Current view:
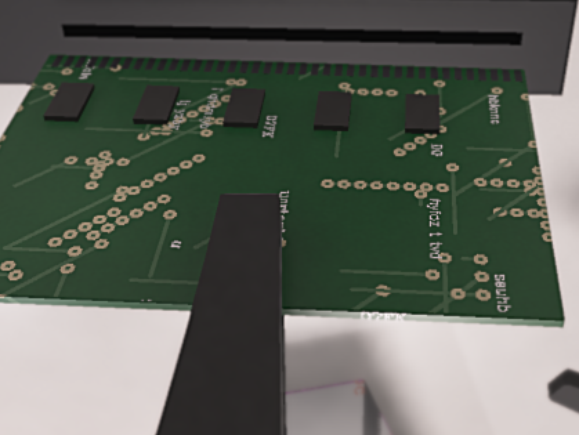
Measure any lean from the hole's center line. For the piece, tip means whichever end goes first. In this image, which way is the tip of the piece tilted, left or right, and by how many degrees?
Right, 2 degrees
